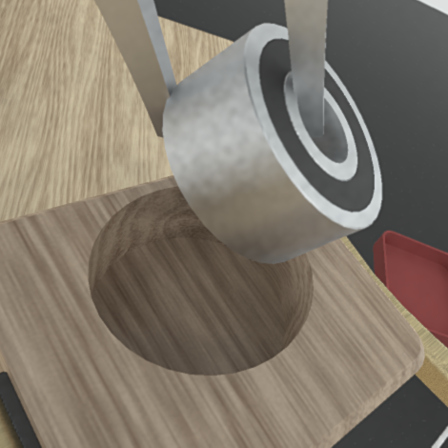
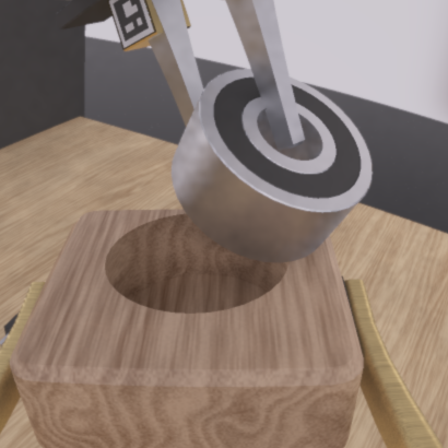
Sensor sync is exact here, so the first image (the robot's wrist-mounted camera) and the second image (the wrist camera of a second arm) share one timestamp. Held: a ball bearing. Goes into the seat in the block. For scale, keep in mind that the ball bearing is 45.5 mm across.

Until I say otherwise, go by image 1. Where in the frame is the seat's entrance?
(210, 268)
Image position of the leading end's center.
(247, 167)
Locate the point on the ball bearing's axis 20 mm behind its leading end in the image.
(318, 128)
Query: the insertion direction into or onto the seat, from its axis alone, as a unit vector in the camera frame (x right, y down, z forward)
[-0.38, 0.62, 0.68]
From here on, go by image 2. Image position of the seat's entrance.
(196, 256)
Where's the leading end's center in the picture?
(254, 187)
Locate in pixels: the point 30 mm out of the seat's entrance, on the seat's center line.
(190, 144)
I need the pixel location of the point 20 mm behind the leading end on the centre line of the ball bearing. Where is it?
(287, 136)
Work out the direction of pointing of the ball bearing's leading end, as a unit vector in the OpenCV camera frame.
[-0.34, 0.54, 0.77]
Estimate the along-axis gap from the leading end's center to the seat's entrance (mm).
12.2 mm
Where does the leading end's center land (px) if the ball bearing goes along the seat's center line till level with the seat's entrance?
(254, 228)
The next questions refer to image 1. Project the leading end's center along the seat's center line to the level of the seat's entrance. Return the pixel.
(235, 201)
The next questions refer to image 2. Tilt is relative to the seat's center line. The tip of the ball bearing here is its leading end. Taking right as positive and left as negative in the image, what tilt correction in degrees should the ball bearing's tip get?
22°
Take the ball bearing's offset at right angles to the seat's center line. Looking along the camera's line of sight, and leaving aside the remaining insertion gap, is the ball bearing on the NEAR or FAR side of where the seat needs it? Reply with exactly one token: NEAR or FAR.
FAR
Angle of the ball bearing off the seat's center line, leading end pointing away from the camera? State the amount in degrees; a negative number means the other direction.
+24
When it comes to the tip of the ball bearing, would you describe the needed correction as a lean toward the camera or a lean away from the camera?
Toward
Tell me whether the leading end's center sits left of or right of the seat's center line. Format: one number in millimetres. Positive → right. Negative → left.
+15.3
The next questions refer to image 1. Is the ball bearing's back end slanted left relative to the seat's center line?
no
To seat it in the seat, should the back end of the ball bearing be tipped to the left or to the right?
left
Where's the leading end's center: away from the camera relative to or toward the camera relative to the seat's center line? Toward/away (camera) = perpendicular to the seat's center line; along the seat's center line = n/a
away
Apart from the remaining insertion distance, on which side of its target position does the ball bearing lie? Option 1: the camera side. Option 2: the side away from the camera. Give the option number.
2
